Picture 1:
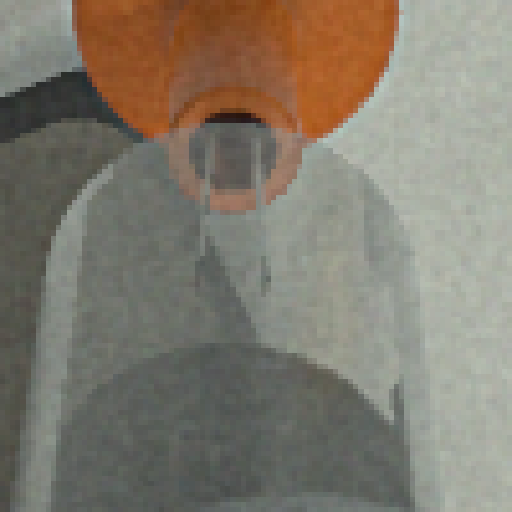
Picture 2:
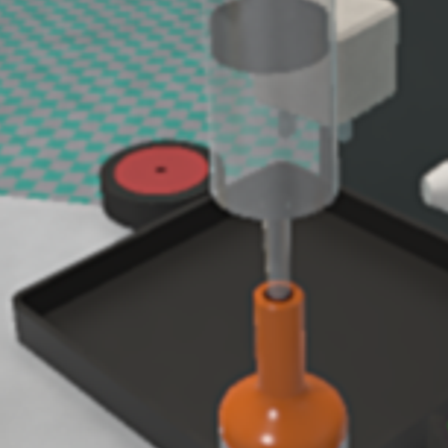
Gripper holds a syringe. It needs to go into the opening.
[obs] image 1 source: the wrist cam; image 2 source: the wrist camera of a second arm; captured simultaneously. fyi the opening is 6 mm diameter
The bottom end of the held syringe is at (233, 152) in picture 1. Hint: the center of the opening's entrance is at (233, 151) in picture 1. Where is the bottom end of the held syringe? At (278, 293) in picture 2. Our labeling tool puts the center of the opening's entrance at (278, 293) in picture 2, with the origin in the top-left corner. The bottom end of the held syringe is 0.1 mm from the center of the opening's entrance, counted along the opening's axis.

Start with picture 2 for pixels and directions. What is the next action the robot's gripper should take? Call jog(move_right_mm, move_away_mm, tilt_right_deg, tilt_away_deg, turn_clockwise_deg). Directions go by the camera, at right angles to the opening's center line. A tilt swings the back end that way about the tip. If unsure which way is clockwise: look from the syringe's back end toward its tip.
jog(0.0, 0.0, 0, 0, 0)
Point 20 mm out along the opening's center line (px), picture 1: (232, 276)
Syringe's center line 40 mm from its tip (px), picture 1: (230, 431)
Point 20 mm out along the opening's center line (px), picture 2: (275, 202)
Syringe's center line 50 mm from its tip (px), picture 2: (269, 50)
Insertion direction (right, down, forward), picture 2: [0.07, 0.90, 0.42]
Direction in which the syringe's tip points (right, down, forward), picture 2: [0.07, 0.90, 0.42]
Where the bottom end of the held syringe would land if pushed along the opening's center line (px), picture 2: (278, 293)
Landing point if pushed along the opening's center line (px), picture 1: (233, 151)
